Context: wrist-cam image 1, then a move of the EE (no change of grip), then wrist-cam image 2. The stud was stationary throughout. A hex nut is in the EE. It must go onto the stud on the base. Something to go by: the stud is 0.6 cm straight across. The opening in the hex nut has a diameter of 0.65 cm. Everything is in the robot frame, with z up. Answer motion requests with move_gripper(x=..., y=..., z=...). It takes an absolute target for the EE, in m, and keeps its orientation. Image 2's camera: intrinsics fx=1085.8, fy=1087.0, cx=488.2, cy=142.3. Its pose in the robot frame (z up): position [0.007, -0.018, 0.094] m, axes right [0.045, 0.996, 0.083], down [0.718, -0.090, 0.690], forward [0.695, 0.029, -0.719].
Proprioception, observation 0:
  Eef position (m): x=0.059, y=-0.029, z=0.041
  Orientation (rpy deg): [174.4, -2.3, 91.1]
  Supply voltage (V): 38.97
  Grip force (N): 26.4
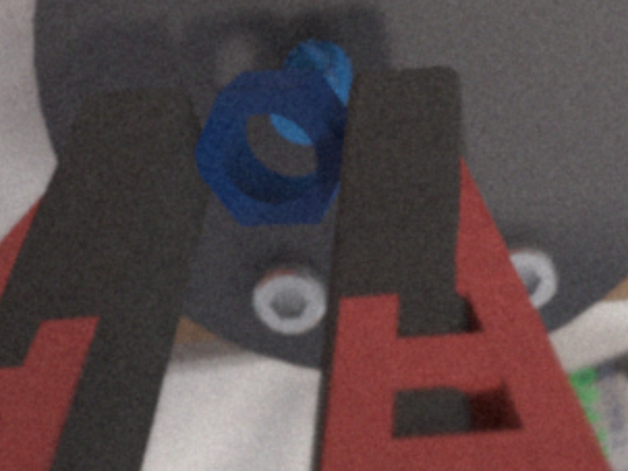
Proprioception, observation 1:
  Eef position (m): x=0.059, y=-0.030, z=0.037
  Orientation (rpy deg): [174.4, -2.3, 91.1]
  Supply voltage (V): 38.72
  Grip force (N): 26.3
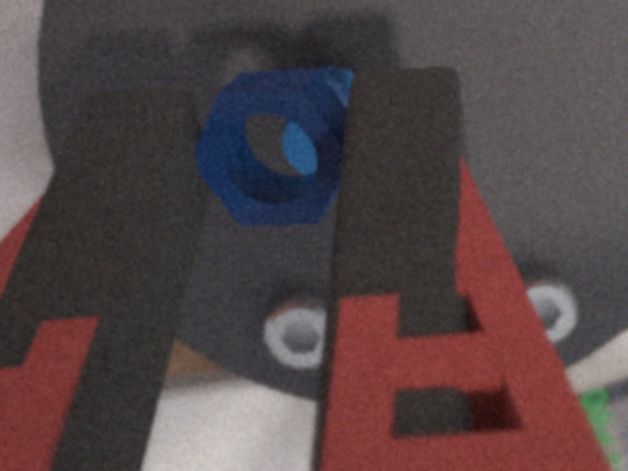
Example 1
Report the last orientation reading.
[174.4, -2.3, 91.1]

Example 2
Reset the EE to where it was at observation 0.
move_gripper(x=0.059, y=-0.029, z=0.041)

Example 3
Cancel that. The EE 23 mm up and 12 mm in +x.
move_gripper(x=0.071, y=-0.030, z=0.060)
